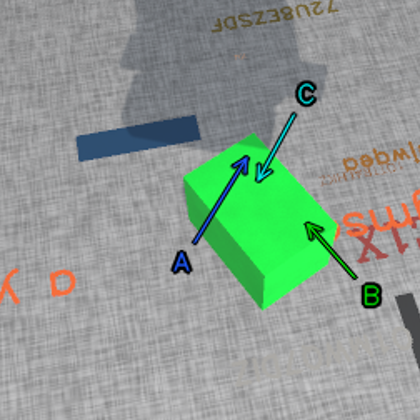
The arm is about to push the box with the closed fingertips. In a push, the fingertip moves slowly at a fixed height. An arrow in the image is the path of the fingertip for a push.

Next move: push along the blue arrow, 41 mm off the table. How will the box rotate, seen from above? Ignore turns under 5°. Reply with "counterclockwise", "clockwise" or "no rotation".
clockwise

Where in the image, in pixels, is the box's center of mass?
[258, 222]

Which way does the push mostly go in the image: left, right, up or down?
up
